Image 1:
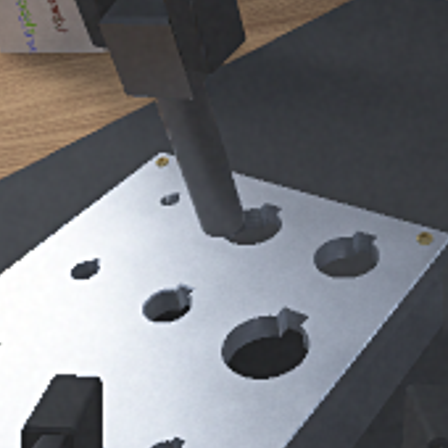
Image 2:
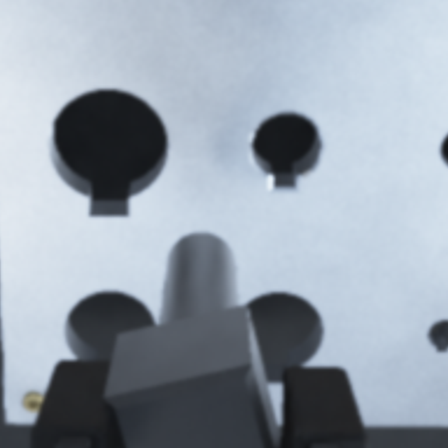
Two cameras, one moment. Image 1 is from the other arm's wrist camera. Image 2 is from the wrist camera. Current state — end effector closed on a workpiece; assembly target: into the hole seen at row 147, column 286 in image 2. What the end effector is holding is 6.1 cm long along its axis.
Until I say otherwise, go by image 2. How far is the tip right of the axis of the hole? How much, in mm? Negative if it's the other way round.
-17.0

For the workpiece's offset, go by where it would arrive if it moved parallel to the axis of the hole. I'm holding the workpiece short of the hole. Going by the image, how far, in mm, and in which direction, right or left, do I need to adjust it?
17.0 mm, right
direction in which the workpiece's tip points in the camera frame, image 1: [0.23, 0.71, 0.67]

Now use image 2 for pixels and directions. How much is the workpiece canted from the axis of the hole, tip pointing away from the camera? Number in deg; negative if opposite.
+10

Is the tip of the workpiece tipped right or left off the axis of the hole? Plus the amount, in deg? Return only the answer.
0°
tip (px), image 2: (201, 265)
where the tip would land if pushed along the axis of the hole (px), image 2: (196, 200)
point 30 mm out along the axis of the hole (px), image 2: (308, 219)
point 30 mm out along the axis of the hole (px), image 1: (142, 210)

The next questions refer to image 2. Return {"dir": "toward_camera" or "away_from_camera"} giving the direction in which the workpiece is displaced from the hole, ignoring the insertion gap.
{"dir": "away_from_camera"}

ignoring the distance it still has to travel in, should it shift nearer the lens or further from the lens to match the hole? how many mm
nearer the lens, 7.0 mm

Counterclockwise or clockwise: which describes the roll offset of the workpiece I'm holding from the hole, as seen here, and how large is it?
Counterclockwise, 15°.

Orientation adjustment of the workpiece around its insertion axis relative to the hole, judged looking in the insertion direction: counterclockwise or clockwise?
clockwise
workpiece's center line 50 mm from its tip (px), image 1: (164, 45)
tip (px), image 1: (222, 220)
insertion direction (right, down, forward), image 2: [0.00, -0.34, 0.94]
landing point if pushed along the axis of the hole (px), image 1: (238, 299)
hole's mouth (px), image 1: (167, 305)
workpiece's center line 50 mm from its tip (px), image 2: (197, 405)
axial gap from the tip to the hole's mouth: 25.0 mm

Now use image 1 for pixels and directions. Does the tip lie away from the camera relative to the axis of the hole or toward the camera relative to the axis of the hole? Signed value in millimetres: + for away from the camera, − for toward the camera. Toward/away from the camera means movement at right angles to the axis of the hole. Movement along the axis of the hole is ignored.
-4.5

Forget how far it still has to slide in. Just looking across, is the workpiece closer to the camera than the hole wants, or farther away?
closer
